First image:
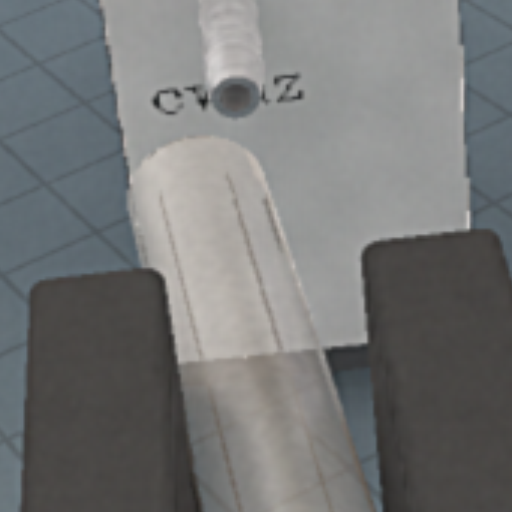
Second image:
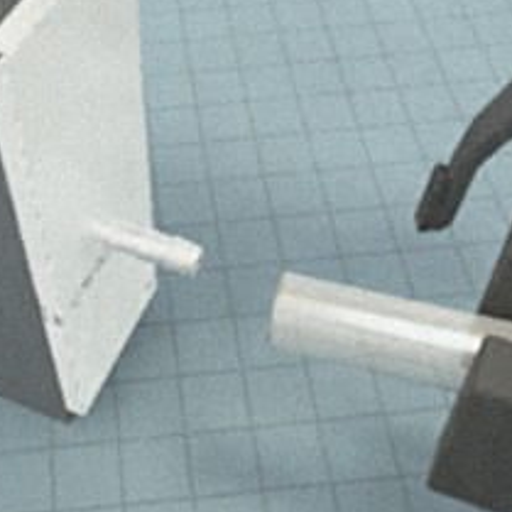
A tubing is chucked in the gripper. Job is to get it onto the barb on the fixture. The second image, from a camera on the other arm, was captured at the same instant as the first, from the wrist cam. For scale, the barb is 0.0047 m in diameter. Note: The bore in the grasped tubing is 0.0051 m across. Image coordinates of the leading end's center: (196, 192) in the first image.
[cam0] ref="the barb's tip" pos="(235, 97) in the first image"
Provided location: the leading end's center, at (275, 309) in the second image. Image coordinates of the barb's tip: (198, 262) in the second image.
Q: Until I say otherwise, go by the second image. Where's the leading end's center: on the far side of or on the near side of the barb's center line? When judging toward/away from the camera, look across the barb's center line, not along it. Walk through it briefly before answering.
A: The second image: leading end at (275, 309), barb at (198, 262)
The first image: leading end at (196, 192), barb at (235, 97)
Let g be the gap along the axis, d the offset away from the second image's camera, and s the offset downward in the second image
s ≈ 2.5 mm
In the second image it looks 11.0 mm out along the axis: 0.97 g + 0.24 d = 11.0
In the first image it looks -3.3 mm across the axis (right is positive): 0.58 d - 0.81 s = -3.3
Solving: g = 11.9 mm, d = -2.2 mm
Final answer: near side

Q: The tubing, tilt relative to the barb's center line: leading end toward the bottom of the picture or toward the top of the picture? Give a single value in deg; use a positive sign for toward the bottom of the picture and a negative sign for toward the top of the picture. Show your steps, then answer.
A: Leading end at (275, 309)
20 mm back along its center line: (440, 348)
If it were straight, that would be at (436, 365)
The difference has a component of 17.8 px toward the top of the picture
At about 8.47 px/mm, that's 17.8 / 8.47 = 2.1 mm
Its rear end leans asin(2.1 / 20) = 6° that way, so its leading end points toward the bottom of the picture
Final answer: 6

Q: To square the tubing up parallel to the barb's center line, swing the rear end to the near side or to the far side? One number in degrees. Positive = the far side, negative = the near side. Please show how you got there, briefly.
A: If it were straight, the tubing would be seen about 82° from end-on
It's seen about 86° from end-on
Its rear end leans 86 - 82 = 4° to the far side, so its leading end points to the near side
Final answer: -4
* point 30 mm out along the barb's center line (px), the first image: (260, 363)
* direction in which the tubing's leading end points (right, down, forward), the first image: [-0.10, -0.56, 0.82]
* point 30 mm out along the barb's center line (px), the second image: (427, 340)
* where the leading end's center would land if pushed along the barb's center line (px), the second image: (187, 279)
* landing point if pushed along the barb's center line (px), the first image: (190, 98)

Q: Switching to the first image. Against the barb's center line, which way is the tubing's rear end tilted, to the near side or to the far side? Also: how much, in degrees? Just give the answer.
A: near side, 1°

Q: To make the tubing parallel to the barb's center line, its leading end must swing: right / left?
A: right
